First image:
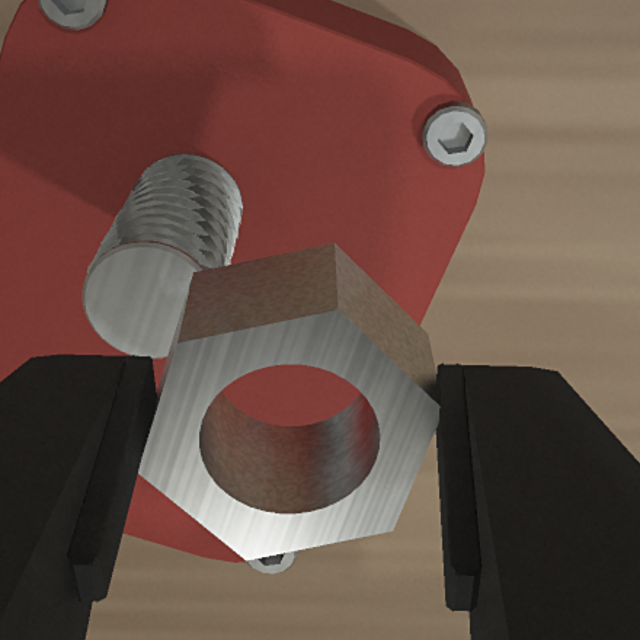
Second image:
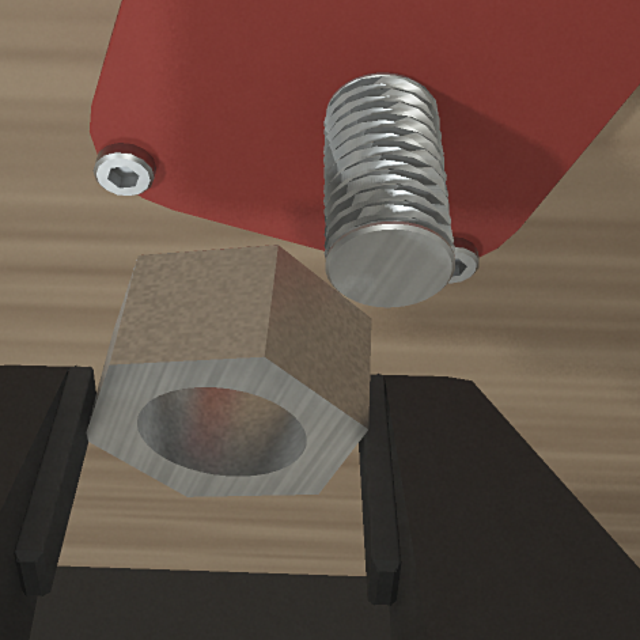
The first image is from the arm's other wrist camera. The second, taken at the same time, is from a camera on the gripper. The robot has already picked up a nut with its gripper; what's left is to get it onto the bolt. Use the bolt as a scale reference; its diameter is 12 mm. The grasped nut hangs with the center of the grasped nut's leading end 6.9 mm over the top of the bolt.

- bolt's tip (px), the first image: [147, 303]
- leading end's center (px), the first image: [292, 360]
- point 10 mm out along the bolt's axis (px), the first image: [121, 370]
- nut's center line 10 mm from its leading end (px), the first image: [290, 439]
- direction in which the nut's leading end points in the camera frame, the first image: [-0.05, -0.35, 0.94]
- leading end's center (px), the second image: [238, 323]
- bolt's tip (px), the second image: [390, 270]
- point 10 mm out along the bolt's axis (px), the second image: [396, 366]
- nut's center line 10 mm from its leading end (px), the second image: [222, 432]
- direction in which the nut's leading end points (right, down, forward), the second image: [0.08, -0.69, 0.72]
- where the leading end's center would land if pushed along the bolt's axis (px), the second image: [244, 259]
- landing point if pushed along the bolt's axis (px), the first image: [297, 315]

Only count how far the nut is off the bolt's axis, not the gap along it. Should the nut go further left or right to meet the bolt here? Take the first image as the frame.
left

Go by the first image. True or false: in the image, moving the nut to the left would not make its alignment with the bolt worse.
True

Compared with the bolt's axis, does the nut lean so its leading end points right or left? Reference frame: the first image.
left

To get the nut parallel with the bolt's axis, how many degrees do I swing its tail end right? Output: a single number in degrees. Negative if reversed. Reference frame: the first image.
-3
